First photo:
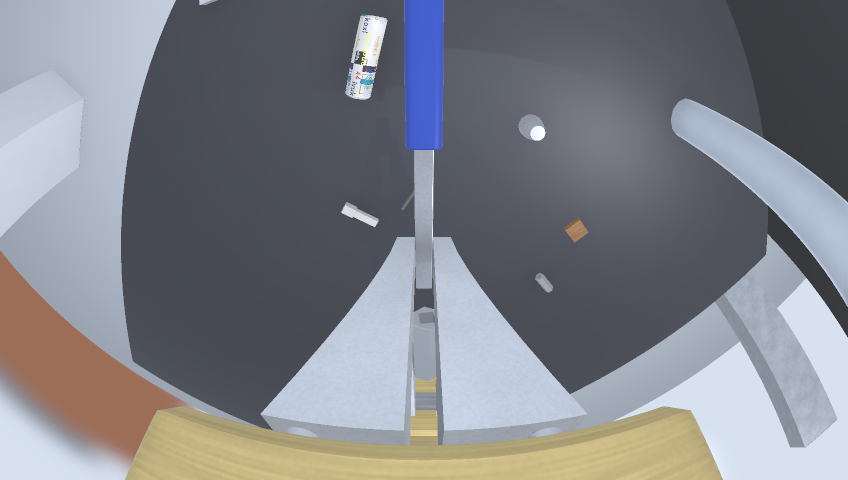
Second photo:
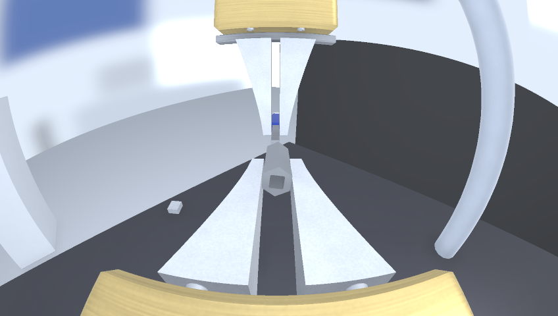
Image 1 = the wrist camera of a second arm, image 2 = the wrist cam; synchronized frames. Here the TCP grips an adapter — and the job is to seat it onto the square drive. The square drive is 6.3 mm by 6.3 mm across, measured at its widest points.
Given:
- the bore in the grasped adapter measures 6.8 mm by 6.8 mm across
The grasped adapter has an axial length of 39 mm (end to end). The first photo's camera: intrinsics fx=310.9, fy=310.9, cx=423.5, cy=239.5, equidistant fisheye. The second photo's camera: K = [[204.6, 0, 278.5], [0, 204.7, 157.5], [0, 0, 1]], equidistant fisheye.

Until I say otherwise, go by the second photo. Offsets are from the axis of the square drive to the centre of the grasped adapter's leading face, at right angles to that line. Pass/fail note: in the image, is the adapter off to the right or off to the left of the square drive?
Off to the right

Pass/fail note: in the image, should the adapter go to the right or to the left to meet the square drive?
To the left

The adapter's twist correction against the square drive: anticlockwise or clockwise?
The twist correction is anticlockwise.

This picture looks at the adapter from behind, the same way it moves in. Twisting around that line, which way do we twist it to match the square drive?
Counterclockwise.
